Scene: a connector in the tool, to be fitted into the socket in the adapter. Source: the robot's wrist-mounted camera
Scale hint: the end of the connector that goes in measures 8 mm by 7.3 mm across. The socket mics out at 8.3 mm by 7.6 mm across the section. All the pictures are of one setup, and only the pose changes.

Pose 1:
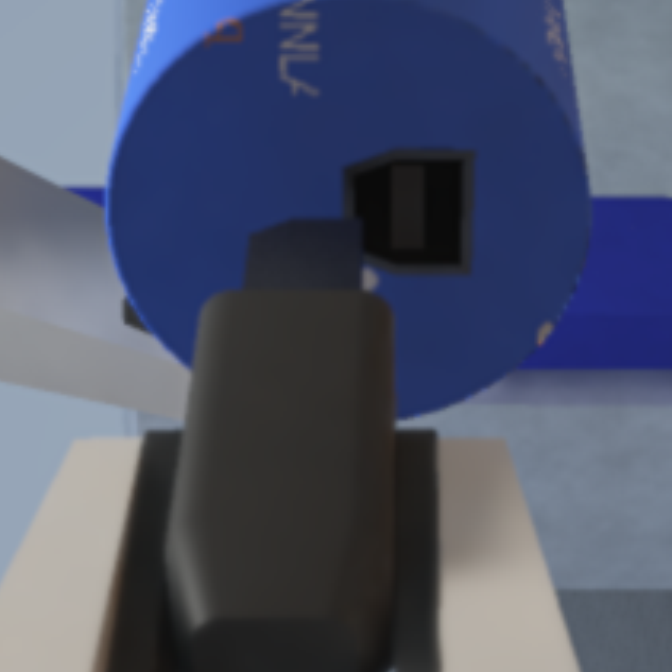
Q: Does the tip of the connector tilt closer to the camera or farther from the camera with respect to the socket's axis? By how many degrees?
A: 0.0°

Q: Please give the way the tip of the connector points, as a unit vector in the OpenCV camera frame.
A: [0.00, -0.59, 0.81]

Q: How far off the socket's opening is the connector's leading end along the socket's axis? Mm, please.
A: 9.4 mm

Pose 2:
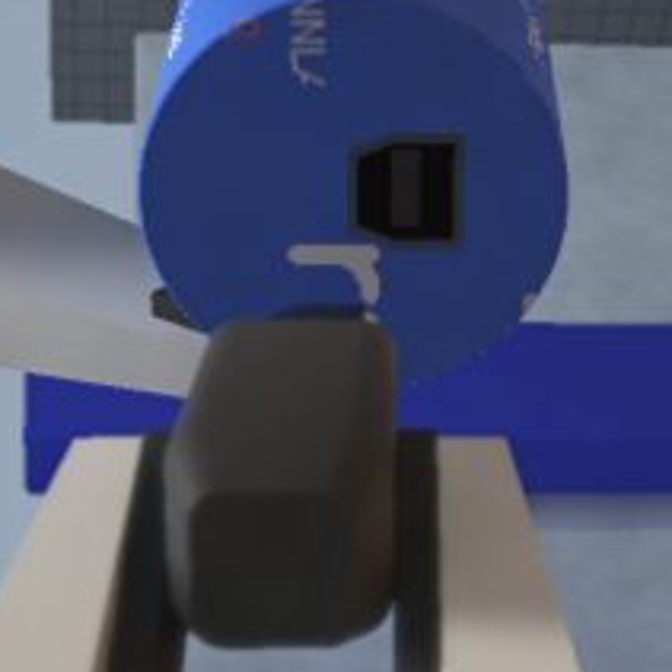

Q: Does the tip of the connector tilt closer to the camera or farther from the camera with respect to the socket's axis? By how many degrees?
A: Farther, 13.8°

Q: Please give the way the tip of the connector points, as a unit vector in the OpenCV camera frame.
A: [0.00, -0.32, 0.95]

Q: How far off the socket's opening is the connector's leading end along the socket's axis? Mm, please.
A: 27.9 mm

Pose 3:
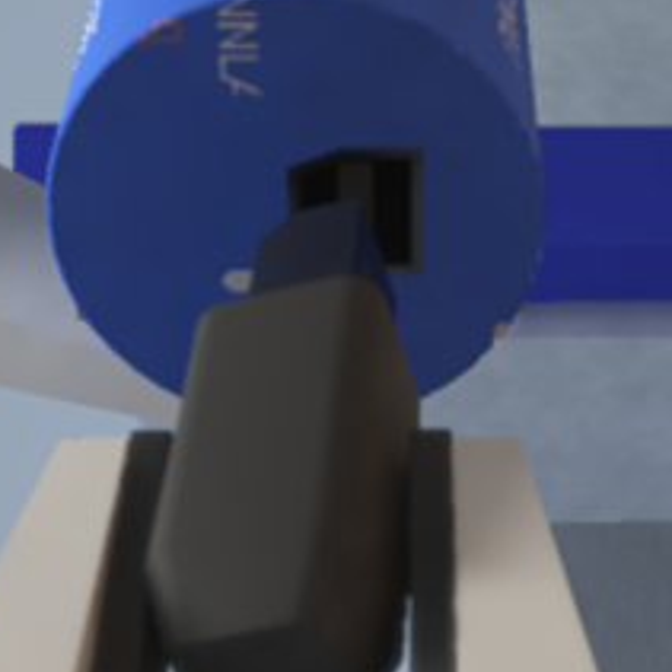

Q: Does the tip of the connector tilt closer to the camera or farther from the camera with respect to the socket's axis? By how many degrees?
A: Closer, 0.4°

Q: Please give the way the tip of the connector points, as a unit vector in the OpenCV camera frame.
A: [0.04, -0.61, 0.79]

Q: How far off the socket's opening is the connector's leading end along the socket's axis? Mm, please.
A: 6.0 mm

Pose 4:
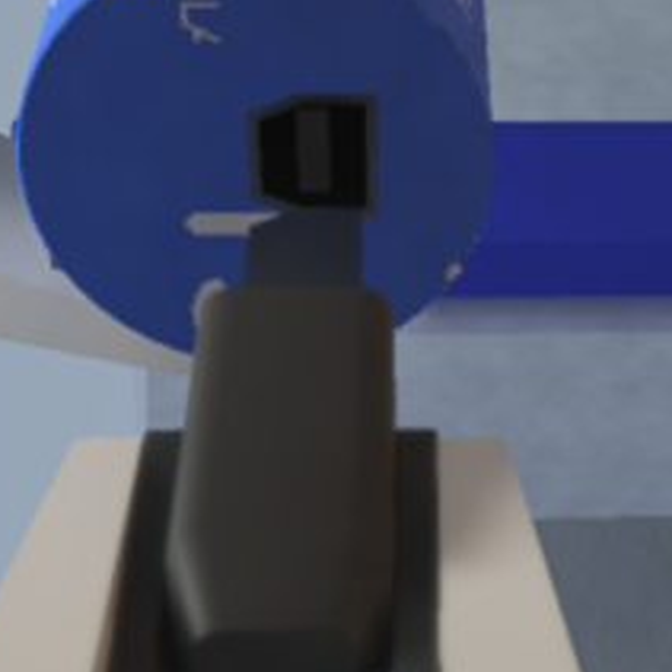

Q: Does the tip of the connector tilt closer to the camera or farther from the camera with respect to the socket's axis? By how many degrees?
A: 0.0°

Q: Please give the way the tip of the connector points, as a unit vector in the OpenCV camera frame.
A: [0.00, -0.61, 0.79]

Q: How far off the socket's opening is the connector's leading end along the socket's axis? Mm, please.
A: 14.2 mm

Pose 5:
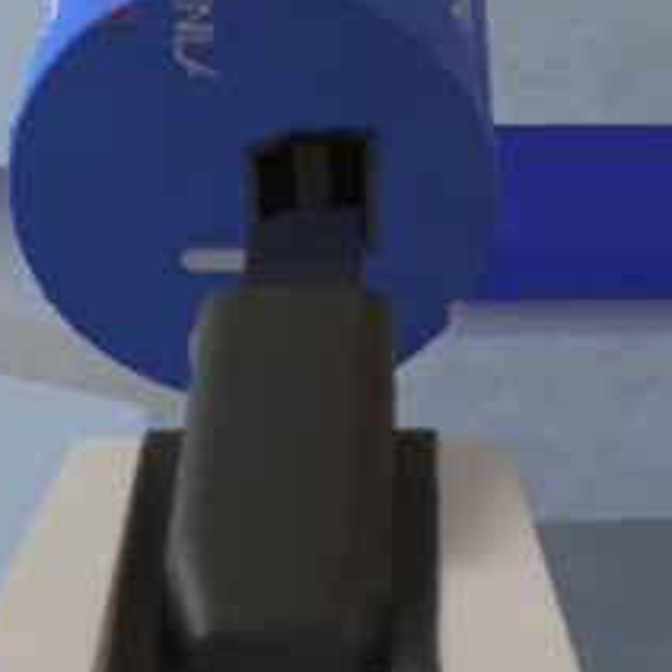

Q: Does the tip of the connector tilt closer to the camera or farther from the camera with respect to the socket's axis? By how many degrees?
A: 0.0°

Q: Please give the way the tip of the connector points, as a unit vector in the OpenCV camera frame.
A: [0.00, -0.61, 0.79]

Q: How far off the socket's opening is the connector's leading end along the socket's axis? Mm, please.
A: 9.0 mm

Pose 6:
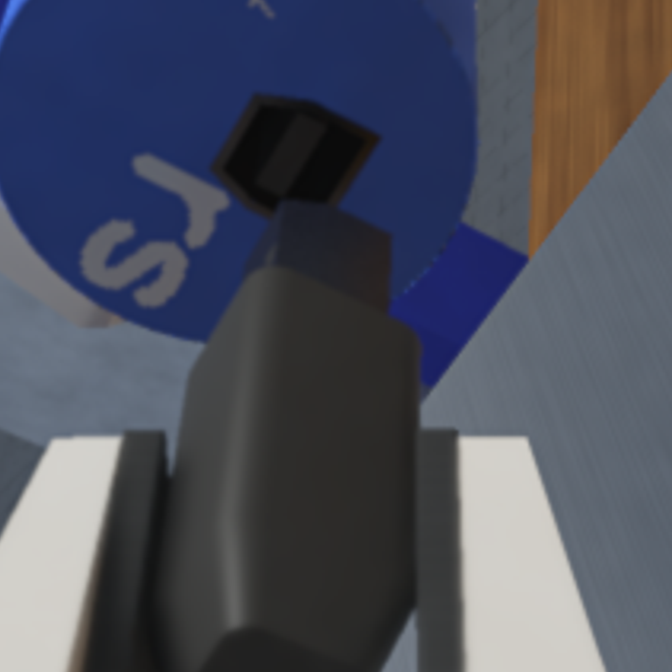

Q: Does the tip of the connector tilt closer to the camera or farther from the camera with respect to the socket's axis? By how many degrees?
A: Closer, 0.2°

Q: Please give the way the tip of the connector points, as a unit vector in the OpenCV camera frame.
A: [0.01, -0.63, 0.77]

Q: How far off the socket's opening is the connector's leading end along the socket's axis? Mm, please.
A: 10.4 mm

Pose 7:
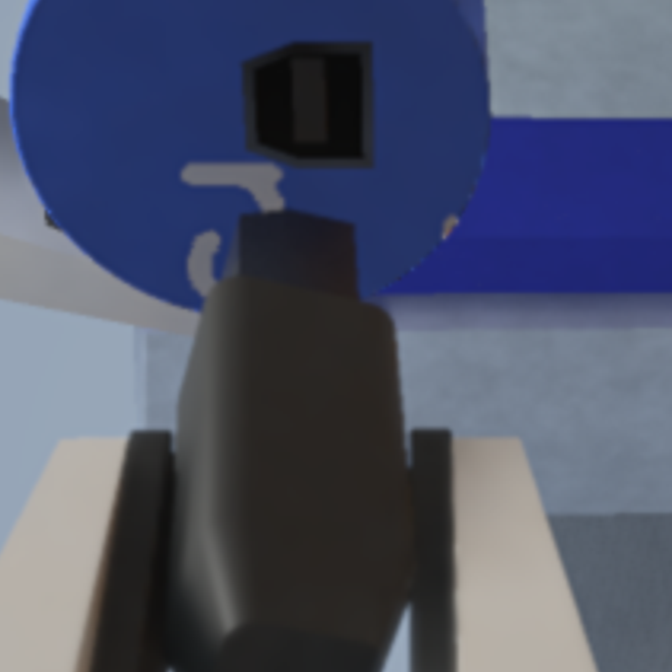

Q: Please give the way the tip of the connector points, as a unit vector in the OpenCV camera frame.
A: [-0.06, -0.61, 0.79]

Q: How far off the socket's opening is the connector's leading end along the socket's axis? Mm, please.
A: 15.4 mm

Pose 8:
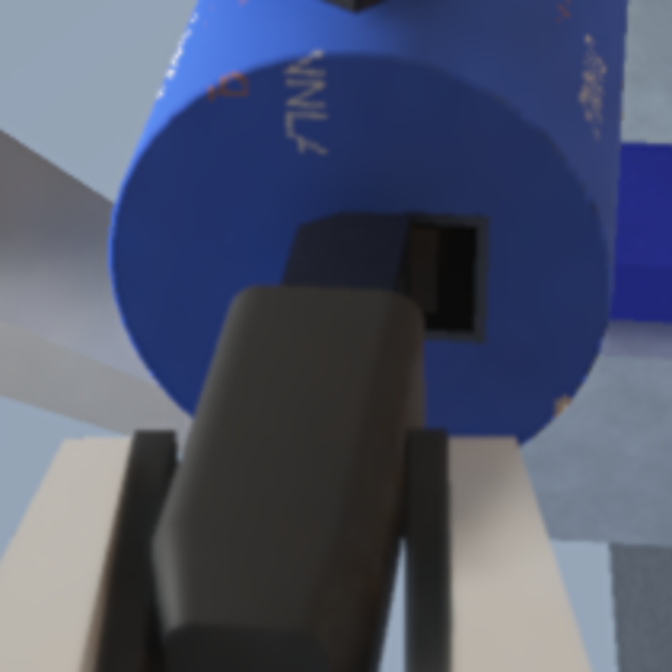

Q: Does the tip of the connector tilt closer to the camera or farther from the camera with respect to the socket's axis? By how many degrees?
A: 0.0°

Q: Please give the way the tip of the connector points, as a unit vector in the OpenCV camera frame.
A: [0.11, -0.60, 0.79]

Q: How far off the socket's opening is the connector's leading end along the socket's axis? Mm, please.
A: 1.7 mm
